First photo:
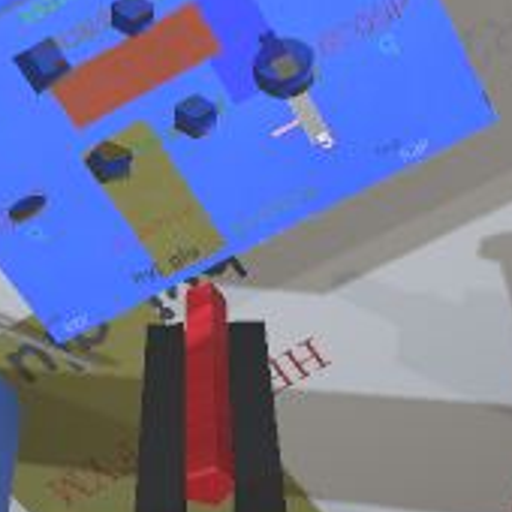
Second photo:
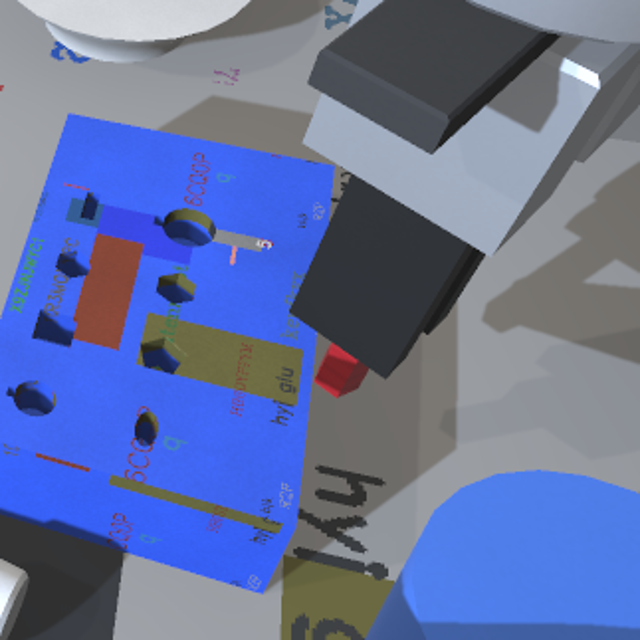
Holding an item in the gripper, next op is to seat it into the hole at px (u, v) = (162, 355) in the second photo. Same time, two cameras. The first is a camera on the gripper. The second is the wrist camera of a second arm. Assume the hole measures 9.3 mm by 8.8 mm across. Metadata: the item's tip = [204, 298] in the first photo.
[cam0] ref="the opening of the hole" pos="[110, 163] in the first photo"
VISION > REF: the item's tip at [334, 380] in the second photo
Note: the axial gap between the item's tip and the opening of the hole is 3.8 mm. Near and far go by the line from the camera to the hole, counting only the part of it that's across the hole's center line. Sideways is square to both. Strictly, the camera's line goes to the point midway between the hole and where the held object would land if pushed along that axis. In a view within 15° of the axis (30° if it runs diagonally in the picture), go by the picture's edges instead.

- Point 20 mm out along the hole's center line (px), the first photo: [102, 213]
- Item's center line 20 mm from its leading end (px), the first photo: [205, 363]
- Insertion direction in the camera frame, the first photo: [-0.03, -0.41, 0.91]
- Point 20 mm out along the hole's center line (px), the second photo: [178, 295]
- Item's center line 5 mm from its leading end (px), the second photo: [342, 367]
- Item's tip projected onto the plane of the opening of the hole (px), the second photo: [329, 391]
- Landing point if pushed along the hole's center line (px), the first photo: [203, 287]

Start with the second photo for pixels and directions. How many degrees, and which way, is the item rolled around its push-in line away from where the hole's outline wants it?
29° clockwise.

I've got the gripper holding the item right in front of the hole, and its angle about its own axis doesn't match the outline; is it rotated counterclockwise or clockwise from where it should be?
It's rotated 29° clockwise from where it should be.

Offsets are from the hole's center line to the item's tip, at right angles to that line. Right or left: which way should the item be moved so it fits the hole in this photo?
left

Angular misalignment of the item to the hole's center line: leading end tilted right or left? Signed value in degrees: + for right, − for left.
-2

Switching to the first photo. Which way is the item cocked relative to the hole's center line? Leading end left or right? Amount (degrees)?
0°

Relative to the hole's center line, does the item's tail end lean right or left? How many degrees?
0°

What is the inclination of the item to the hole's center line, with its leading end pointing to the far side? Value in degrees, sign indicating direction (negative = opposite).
-2
